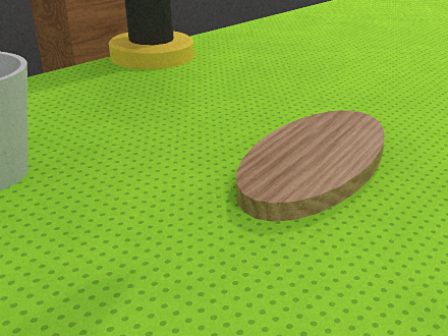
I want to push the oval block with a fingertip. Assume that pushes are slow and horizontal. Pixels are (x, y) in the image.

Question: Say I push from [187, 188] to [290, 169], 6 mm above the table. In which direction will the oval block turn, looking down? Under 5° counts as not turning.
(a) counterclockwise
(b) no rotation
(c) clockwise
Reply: a
